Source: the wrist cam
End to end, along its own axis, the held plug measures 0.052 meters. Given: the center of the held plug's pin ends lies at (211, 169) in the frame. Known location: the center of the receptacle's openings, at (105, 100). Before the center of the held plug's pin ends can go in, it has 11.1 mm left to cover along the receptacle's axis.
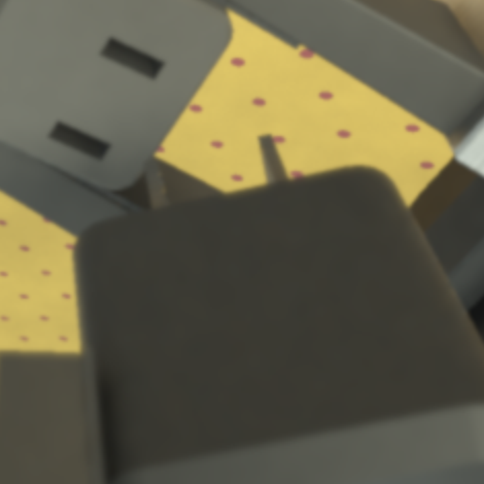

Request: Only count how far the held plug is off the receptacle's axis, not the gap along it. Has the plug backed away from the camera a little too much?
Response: Yes

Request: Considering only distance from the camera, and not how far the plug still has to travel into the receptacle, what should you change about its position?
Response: Move it closer to the camera

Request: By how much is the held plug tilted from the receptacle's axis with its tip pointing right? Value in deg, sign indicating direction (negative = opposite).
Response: -0.6

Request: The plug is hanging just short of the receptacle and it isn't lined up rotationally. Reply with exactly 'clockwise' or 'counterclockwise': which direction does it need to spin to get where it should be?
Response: counterclockwise

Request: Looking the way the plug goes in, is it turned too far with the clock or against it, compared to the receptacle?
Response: With it
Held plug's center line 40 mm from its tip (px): (291, 437)
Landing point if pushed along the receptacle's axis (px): (197, 118)
